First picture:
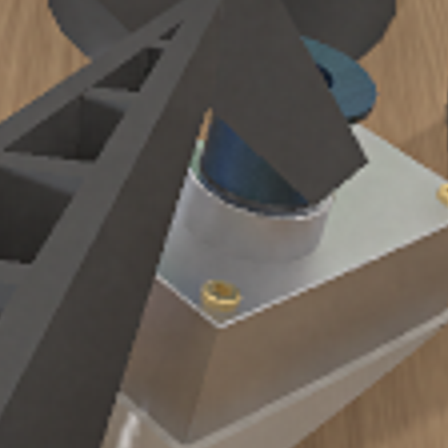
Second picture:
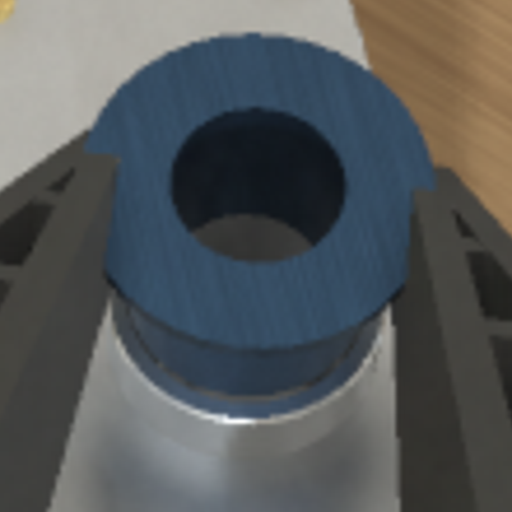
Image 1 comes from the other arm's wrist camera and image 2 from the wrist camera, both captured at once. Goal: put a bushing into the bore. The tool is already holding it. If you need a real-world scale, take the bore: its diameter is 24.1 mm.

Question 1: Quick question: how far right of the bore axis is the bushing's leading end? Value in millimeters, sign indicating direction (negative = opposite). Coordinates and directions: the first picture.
0.0

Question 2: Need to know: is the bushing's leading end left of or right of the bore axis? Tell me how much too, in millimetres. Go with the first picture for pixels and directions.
0.0 mm

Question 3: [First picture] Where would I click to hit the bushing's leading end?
(263, 169)

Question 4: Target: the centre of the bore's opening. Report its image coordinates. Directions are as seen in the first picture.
(261, 174)

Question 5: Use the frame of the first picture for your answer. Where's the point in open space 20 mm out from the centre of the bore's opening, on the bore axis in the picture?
(288, 82)

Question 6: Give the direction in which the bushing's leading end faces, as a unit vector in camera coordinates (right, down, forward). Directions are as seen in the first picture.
[-0.23, 0.89, 0.38]

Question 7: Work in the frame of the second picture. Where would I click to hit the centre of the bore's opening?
(247, 291)

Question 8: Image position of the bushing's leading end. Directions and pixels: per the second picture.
(247, 285)

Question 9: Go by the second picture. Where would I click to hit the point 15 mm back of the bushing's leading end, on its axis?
(254, 214)

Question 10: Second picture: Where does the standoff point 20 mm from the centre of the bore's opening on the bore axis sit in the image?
(257, 195)

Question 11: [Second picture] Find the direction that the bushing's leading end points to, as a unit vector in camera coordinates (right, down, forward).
[0.00, 0.52, 0.85]

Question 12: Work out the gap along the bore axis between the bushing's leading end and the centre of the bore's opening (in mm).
1.1

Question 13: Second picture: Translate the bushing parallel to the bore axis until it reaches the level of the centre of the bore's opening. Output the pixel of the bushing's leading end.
(246, 290)

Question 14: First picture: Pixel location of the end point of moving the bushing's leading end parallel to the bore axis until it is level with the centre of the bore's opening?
(261, 174)
